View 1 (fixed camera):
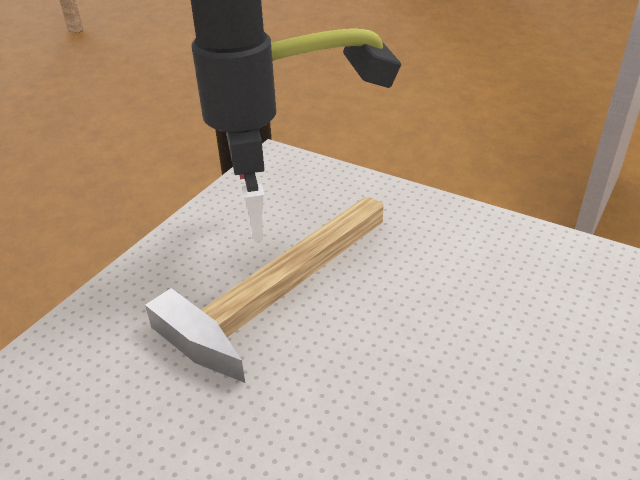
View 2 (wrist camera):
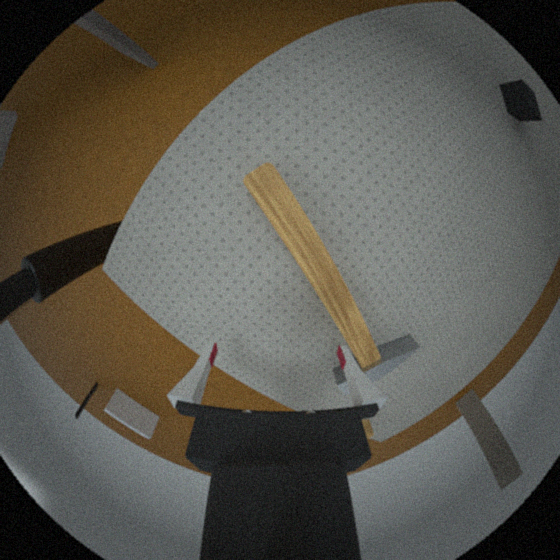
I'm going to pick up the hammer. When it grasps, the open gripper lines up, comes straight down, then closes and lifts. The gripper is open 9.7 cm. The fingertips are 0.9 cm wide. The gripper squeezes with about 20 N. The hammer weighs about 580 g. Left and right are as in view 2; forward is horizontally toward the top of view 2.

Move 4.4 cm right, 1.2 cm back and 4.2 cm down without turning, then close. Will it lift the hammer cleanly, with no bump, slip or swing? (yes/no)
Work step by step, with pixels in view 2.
Open fingertips: (272, 328) and (365, 327)
Their height above the table: 0.9 cm
Way in: a finger hits the hammer at (369, 332).
Answer: no

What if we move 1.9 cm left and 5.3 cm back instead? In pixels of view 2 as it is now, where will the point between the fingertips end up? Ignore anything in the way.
(258, 389)

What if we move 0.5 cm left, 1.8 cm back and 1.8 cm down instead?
(272, 351)
